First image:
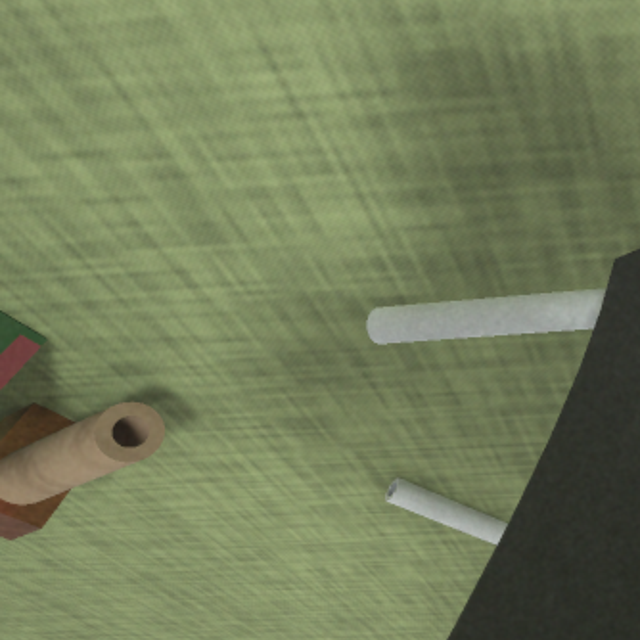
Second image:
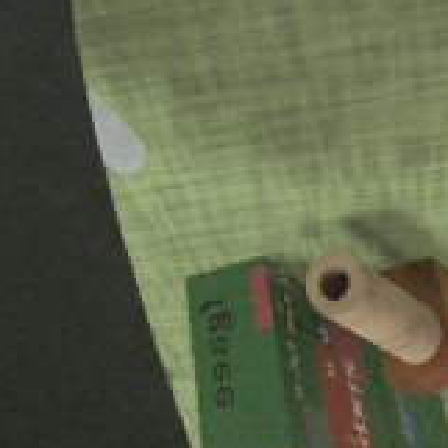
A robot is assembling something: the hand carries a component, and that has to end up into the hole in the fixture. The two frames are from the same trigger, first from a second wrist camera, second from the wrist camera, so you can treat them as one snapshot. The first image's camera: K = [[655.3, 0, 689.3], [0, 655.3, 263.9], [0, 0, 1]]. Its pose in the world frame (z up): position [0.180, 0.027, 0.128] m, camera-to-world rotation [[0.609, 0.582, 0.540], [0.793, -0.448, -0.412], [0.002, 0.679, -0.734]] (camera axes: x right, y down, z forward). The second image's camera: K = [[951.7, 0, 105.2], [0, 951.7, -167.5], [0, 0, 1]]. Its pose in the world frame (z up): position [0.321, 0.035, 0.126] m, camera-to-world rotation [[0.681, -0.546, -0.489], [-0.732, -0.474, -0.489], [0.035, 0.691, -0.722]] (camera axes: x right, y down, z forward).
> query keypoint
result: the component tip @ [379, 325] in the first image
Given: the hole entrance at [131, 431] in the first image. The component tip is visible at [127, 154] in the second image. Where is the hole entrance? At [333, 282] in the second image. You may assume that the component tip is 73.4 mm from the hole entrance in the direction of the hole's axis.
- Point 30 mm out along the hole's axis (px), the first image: [222, 392]
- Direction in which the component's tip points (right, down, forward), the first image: [-0.97, 0.09, 0.22]
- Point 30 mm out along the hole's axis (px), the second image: [260, 237]
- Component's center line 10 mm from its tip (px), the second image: [105, 133]
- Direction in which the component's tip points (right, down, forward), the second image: [0.37, 0.59, 0.72]
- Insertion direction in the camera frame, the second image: [0.61, 0.56, 0.56]
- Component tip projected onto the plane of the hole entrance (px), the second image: [334, 282]
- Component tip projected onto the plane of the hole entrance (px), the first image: [131, 432]
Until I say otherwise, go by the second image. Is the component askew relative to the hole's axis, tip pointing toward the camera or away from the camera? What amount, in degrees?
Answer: Away, 15.5°
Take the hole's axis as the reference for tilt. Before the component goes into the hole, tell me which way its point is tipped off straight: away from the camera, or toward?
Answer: Away
